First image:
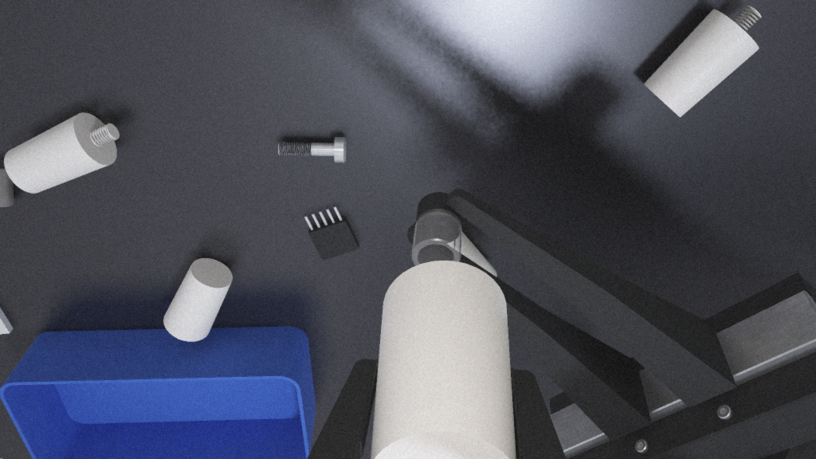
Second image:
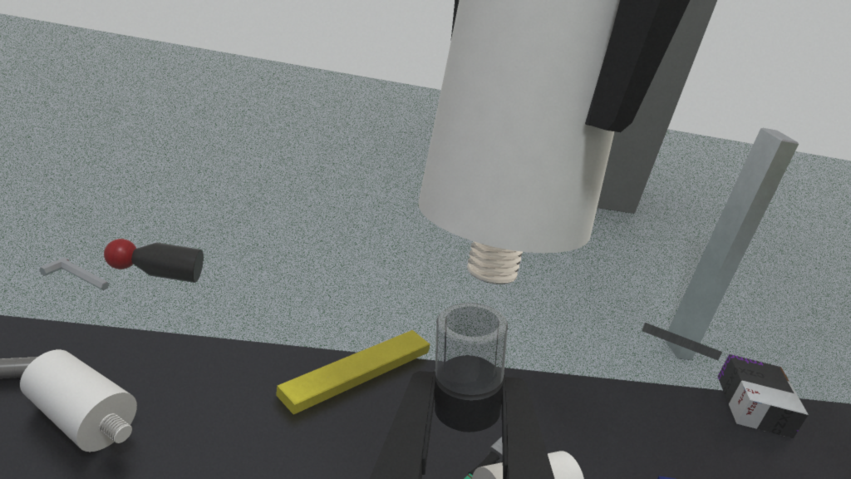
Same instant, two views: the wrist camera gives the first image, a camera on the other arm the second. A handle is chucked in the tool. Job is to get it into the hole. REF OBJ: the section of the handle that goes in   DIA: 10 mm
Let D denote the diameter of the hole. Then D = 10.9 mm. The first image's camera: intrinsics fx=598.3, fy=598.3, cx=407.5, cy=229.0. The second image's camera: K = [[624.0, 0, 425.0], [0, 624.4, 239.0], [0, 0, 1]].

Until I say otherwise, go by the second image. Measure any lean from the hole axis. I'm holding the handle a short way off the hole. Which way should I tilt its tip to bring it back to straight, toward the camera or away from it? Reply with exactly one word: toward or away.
away
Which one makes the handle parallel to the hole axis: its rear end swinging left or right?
Left
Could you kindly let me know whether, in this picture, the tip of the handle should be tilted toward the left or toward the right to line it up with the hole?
The tip should be tilted toward the right.
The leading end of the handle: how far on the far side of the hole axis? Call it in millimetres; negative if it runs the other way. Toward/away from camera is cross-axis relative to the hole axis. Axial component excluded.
-1.2
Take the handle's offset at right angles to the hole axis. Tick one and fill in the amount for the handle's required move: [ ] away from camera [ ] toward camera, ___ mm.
Away from camera, 1.2 mm
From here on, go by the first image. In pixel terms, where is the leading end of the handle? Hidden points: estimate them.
x=444, y=283
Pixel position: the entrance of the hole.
x=436, y=258
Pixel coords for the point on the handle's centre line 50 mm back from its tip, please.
x=443, y=431
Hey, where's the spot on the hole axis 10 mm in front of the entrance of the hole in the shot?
x=434, y=282
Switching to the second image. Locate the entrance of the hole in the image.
x=472, y=321
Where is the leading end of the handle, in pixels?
x=491, y=273
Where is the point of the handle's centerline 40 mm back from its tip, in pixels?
x=537, y=58
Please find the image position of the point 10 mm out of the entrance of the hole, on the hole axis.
x=474, y=277
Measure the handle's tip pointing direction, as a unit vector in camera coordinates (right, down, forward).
[-0.15, 0.91, 0.38]
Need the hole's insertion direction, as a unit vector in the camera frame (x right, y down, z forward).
[-0.01, 0.90, 0.44]
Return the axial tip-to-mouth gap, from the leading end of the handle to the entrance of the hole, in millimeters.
11.9 mm
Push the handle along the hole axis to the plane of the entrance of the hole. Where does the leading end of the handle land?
x=487, y=325
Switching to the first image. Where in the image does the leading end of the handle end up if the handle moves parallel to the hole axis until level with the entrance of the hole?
x=446, y=254
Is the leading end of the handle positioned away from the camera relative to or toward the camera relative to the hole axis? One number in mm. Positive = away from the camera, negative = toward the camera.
-1.7
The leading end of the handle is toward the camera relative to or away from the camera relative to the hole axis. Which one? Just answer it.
Toward
